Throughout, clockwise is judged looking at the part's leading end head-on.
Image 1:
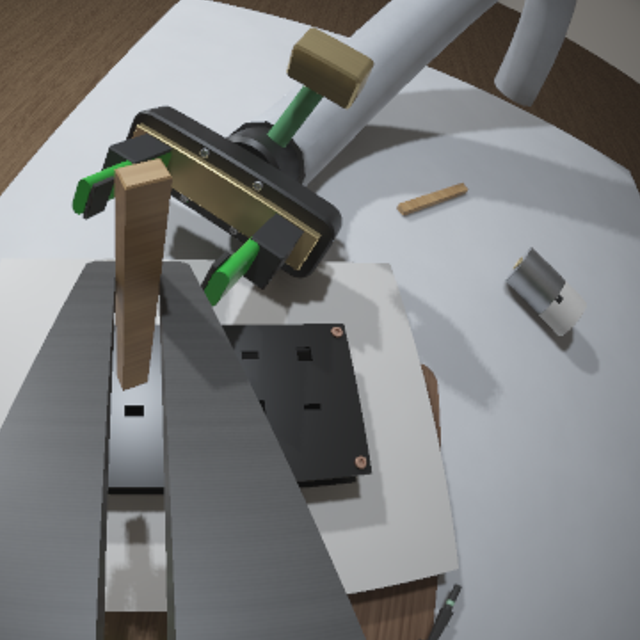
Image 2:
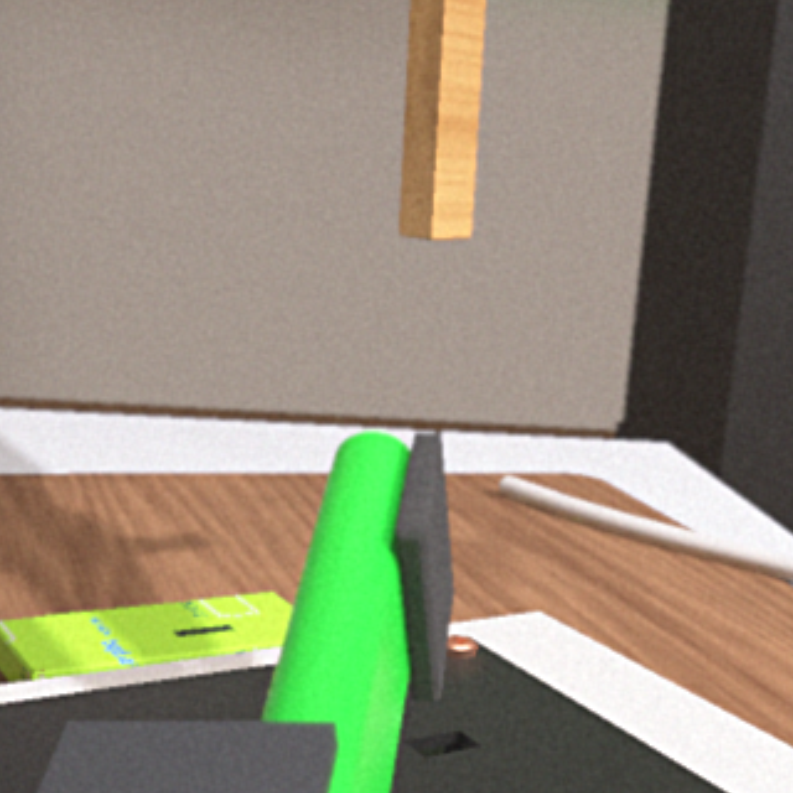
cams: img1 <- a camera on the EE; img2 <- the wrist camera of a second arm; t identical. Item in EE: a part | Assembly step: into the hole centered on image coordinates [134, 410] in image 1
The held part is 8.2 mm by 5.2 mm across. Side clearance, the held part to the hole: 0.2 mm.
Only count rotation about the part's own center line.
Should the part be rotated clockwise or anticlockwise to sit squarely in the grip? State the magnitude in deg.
Anticlockwise, 22°
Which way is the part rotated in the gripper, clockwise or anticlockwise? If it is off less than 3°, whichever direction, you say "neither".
Clockwise
